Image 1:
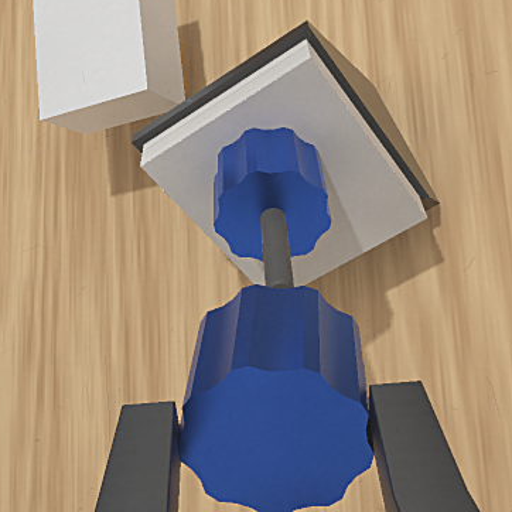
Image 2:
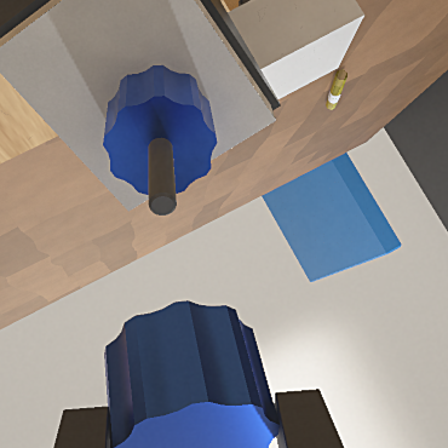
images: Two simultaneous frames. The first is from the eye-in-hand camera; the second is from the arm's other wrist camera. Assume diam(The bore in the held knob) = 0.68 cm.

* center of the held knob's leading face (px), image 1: [279, 353]
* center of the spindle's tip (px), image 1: [280, 292]
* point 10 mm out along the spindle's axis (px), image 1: [283, 325]
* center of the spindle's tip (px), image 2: [162, 205]
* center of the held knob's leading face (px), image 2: [179, 347]
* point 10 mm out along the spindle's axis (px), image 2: [163, 231]
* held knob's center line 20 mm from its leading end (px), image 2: [196, 441]
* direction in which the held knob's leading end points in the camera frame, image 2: [-0.16, -0.66, 0.73]
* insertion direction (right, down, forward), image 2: [-0.06, -0.55, 0.83]
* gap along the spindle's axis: 30.6 mm
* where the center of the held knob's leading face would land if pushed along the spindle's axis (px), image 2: [174, 253]
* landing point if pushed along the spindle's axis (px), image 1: [269, 243]
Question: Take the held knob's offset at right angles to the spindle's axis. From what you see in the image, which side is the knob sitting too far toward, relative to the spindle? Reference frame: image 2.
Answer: The right
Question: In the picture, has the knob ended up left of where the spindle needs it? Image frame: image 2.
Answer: No
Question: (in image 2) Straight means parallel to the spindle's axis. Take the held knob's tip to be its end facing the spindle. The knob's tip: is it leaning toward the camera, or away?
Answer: toward
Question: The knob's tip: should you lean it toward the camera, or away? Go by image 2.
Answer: away
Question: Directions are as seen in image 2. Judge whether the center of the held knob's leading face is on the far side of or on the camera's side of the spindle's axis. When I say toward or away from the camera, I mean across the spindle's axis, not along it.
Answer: far side
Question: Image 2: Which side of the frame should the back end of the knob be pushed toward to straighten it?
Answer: Left
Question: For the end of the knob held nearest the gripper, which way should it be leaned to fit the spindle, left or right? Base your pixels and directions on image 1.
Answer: right
